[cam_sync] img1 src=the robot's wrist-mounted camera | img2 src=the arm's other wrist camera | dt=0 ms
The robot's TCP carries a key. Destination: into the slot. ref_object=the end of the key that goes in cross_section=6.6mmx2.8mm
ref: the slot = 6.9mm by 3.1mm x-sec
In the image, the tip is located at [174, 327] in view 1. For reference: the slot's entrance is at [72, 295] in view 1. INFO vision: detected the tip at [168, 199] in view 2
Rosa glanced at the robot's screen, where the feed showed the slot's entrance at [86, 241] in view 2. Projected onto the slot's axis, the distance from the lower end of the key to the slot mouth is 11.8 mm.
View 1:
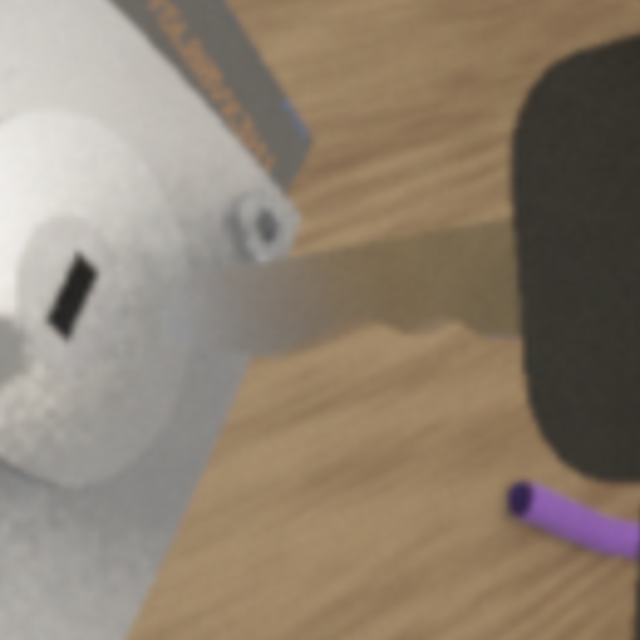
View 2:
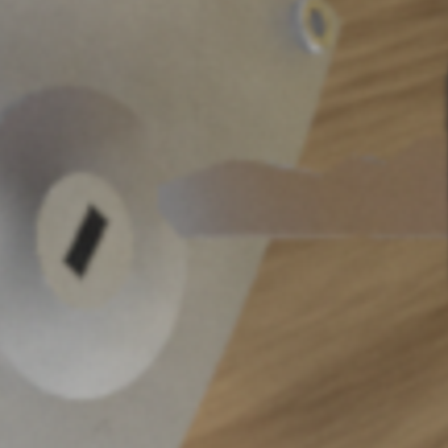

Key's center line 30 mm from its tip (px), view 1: [506, 282]
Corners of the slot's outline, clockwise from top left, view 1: [76, 247], [100, 271], [67, 344], [43, 320]
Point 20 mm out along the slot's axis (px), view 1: [250, 274]
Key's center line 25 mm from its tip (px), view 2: [388, 187]
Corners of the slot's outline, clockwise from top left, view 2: [90, 201], [109, 220], [81, 282], [61, 262]
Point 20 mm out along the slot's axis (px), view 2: [235, 231]
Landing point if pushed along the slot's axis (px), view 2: [84, 207]
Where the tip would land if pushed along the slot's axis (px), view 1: [74, 335]
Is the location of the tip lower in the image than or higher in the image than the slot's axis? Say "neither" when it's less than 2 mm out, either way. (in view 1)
Lower
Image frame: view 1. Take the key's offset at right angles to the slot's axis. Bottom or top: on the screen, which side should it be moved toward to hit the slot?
top
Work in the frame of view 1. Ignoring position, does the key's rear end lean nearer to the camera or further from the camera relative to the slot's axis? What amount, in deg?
Further, 1 deg
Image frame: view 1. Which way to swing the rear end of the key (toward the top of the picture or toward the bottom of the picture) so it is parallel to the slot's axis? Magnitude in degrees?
Down, 2 deg
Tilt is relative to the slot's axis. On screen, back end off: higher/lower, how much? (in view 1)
Higher, 2°
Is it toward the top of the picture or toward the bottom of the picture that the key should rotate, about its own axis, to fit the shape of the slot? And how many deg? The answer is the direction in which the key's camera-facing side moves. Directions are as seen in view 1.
Up, 34 deg
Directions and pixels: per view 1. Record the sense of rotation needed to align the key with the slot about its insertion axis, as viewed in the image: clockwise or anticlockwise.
clockwise
